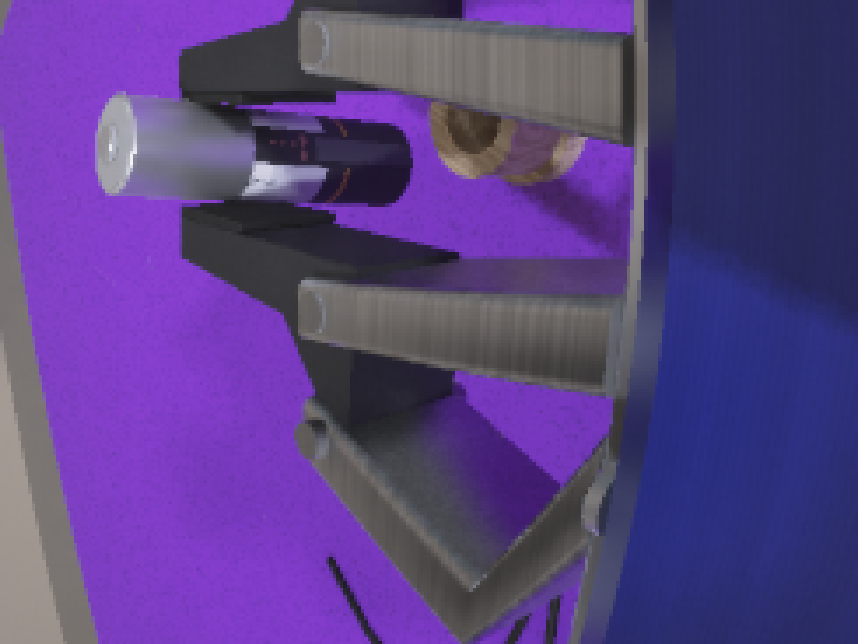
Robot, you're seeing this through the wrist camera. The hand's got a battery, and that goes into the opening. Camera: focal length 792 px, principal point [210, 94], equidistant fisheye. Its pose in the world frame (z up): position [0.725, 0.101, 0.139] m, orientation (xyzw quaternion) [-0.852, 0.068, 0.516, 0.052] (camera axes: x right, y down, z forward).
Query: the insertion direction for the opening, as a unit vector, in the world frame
[0.00, 0.00, -1.00]
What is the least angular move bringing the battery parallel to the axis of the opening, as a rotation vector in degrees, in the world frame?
[5, -2, 0]
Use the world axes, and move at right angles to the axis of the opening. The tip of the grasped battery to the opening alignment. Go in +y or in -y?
+y
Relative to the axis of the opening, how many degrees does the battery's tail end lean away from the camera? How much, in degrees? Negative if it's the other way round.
-1
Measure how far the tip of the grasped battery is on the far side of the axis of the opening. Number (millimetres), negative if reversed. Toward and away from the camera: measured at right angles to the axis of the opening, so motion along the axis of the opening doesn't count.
-7.1
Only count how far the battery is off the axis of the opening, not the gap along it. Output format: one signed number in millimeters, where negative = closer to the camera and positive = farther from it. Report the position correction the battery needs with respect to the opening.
7.1
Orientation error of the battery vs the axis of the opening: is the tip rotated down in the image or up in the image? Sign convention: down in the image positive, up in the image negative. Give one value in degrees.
+5
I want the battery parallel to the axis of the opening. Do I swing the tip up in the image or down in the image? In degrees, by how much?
Up, 5 degrees
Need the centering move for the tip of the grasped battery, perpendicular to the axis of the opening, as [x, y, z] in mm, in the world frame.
[-6.1, 9.3, 0.0]
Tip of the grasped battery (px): [385, 164]
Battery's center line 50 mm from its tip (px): [112, 143]
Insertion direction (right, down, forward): [0.89, 0.02, 0.46]
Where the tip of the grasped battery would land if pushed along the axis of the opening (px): [496, 159]
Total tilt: 5 degrees
